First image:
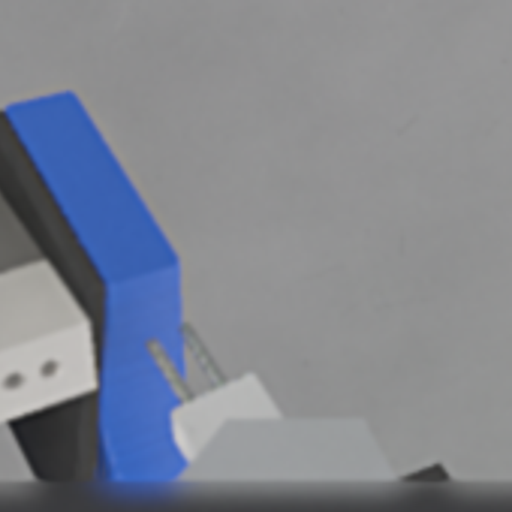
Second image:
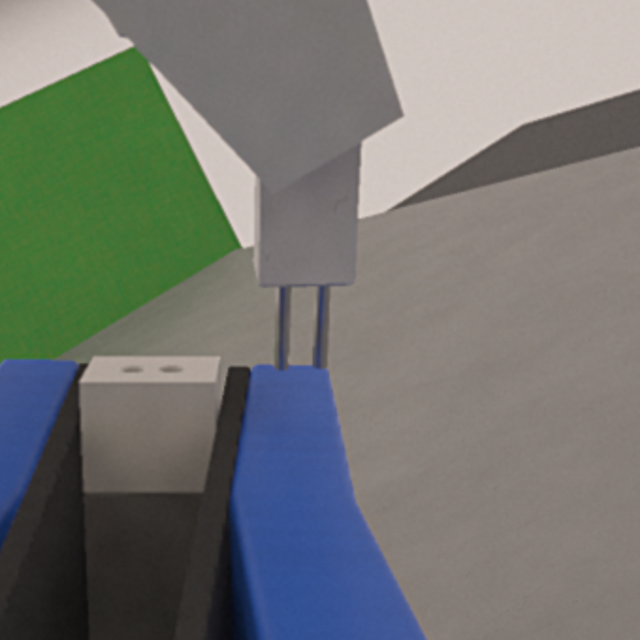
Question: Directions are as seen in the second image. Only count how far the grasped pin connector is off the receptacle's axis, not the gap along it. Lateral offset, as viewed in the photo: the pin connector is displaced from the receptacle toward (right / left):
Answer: Right
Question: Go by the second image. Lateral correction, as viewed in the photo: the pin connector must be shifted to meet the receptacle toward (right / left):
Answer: Left
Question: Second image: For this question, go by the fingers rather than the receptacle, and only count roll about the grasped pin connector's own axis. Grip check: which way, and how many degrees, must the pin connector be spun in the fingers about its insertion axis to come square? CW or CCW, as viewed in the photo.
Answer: CW 7°
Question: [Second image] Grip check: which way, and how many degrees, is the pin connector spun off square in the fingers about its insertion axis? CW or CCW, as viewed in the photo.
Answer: CCW 7°
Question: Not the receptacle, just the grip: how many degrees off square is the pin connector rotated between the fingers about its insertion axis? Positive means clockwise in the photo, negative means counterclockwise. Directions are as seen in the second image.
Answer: -7°
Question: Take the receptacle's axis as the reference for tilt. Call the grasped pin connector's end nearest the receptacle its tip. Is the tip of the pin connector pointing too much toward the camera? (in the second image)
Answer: No
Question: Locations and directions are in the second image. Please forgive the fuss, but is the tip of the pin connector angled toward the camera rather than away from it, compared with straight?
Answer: No
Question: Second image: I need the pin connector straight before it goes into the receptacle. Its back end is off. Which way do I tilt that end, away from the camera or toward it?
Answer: Away from the camera.
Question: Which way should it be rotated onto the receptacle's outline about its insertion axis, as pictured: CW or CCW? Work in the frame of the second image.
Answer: CW
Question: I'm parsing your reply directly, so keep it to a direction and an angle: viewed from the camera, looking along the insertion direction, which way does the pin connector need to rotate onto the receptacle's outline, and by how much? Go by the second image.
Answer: clockwise 7°
